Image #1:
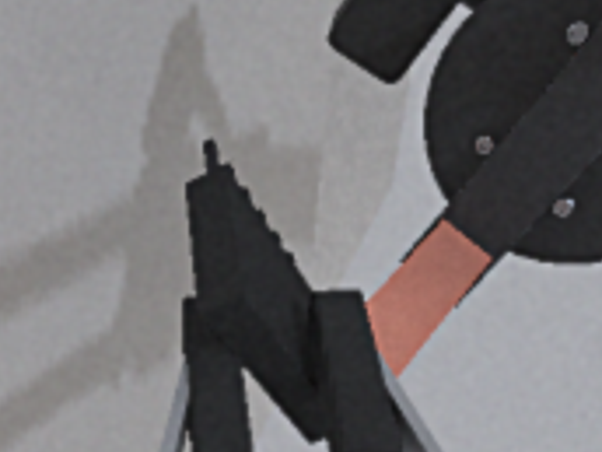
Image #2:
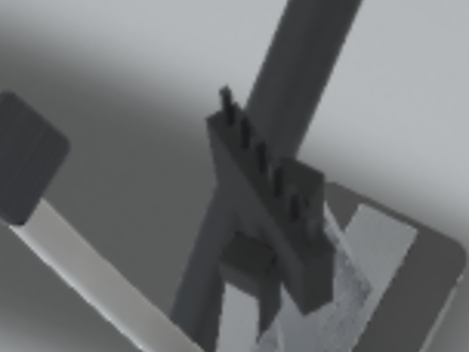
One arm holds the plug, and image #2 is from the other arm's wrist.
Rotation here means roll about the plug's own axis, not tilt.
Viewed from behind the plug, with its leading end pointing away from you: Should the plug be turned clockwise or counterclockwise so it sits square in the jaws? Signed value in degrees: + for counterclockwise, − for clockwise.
-30
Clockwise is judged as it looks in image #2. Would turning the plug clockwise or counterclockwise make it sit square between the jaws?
Counterclockwise
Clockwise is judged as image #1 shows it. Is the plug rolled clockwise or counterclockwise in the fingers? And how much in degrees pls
30° counterclockwise
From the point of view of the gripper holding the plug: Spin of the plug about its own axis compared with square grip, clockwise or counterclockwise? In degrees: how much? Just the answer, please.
30° counterclockwise
